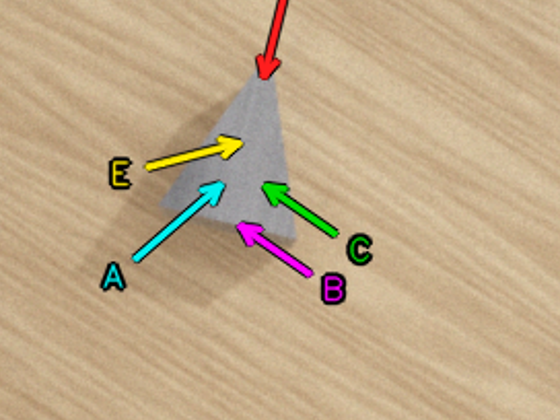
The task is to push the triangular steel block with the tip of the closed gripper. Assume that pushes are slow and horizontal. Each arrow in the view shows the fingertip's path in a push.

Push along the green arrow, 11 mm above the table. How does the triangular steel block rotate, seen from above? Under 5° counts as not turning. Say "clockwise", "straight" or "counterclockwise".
clockwise
